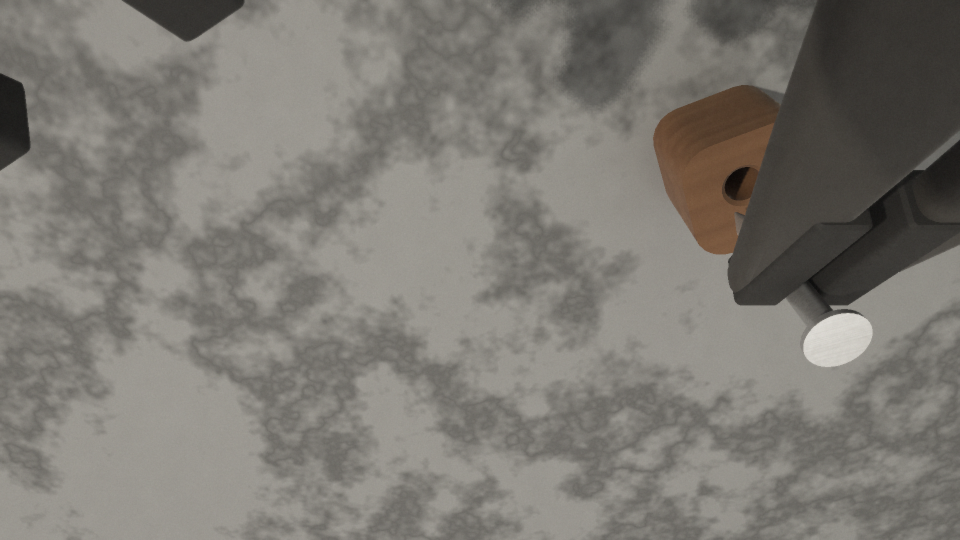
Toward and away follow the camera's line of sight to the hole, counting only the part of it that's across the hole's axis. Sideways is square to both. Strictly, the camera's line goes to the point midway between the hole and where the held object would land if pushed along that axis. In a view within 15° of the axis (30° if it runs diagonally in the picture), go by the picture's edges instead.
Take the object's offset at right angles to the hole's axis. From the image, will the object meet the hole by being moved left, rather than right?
No
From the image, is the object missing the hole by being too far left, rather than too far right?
Yes
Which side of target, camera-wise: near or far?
Far.
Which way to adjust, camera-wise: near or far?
Near.
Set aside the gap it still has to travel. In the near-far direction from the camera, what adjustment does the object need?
Move it nearer the camera.
